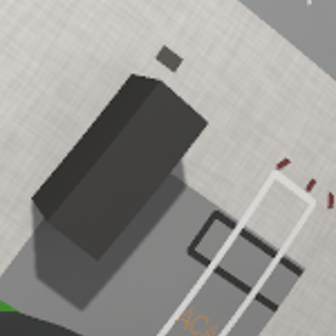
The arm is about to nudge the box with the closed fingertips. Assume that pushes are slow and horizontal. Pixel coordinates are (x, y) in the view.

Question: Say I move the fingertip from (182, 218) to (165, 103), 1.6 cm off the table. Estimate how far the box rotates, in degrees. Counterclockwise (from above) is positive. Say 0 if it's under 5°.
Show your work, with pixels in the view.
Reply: In the view, it goes mostly up.
The center of mass is at (116, 163).
The push's line passes right of the center of mass.
Pushing up, right of the center of mass, turns it counterclockwise.
Answer: 33
